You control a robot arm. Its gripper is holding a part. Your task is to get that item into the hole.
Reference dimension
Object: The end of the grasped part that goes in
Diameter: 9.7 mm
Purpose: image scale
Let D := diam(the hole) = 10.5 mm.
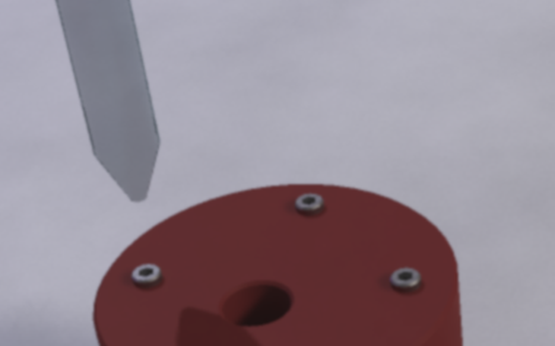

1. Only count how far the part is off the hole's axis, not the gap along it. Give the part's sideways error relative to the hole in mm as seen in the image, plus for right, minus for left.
-13.9 mm
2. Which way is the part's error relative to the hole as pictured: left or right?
Left
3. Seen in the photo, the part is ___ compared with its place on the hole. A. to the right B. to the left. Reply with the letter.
B
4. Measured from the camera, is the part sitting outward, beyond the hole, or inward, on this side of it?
Outward
